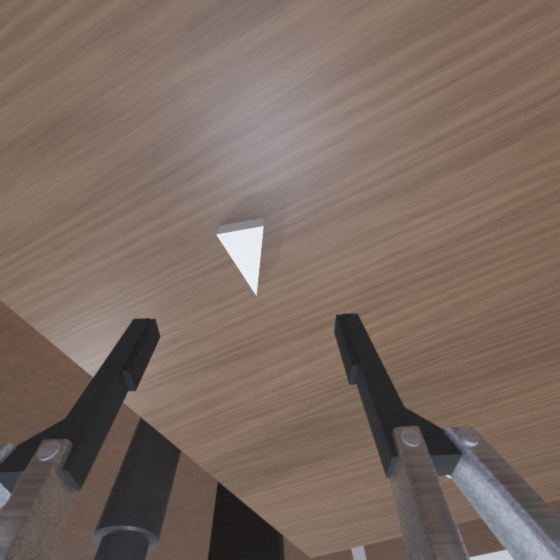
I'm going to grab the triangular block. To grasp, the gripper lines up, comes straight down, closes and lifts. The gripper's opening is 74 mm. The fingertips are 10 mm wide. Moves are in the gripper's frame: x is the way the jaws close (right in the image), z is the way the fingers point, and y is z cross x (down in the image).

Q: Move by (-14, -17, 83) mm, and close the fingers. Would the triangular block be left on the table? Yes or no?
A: Yes

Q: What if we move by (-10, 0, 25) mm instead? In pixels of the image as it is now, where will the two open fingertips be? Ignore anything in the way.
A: (154, 294) and (305, 291)

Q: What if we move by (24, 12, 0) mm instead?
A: (220, 347) and (386, 343)

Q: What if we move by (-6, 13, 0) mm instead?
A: (151, 350) and (319, 345)
